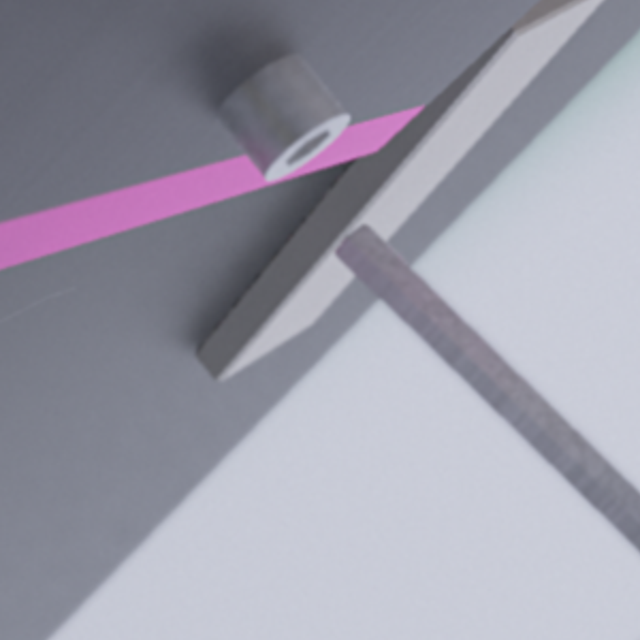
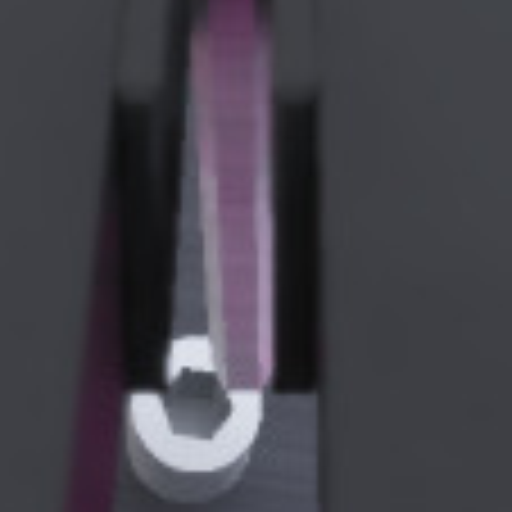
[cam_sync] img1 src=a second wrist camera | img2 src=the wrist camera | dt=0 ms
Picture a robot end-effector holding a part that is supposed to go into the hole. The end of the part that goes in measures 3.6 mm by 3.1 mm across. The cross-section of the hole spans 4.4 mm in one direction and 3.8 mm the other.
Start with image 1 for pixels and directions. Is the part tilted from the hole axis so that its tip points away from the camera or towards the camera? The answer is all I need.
away
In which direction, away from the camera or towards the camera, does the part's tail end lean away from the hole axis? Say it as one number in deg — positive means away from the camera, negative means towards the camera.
-2.9
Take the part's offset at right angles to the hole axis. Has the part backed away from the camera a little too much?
Yes
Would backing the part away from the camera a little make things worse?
Yes
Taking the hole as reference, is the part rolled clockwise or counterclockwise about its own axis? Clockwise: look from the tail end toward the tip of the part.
counterclockwise
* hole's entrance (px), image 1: [308, 147]
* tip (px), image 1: [350, 238]
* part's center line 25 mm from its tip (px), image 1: [600, 483]
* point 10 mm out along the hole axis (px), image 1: [399, 258]
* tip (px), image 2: [243, 365]
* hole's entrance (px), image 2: [196, 403]
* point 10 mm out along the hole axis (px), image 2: [213, 336]
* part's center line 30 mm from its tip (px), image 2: [235, 100]
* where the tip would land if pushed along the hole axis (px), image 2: [231, 408]
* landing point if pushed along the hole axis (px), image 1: [290, 165]
